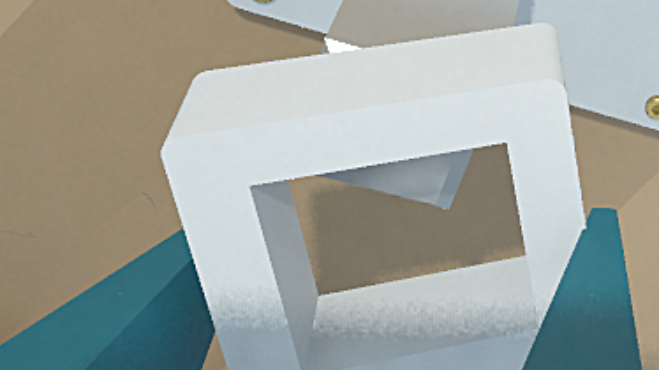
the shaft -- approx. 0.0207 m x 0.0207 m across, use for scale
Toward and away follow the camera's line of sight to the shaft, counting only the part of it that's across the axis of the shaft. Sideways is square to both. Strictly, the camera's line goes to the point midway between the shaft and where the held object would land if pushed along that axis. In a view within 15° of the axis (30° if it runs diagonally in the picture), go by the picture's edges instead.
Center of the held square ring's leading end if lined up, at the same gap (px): [376, 168]
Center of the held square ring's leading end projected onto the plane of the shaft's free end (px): [419, 158]
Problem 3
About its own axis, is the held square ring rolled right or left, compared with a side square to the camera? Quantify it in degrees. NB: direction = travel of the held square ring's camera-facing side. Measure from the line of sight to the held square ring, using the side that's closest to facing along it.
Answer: 14 deg left
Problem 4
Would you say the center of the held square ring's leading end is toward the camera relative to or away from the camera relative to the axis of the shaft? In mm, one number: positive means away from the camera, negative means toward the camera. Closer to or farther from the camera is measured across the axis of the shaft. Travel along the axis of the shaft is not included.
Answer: 1.9
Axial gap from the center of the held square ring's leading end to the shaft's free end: 5.9 mm
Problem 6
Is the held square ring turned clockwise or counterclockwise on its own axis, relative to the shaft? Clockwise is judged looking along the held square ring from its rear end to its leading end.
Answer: Counterclockwise
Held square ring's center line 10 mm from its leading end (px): [405, 237]
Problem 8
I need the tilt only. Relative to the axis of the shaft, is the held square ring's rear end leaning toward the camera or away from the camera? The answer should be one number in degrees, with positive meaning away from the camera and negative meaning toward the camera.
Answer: -9
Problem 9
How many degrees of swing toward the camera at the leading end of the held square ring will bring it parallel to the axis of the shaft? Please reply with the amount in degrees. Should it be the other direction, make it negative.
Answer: 9
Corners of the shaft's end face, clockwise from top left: [334, 65], [475, 105], [435, 204], [298, 170]
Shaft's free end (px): [386, 138]
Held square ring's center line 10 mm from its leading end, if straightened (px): [393, 246]
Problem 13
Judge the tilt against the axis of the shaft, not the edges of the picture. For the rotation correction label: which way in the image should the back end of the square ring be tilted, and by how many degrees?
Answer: Left, 6°
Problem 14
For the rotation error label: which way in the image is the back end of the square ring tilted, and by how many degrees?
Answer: Right, 6°
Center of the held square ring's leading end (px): [410, 189]
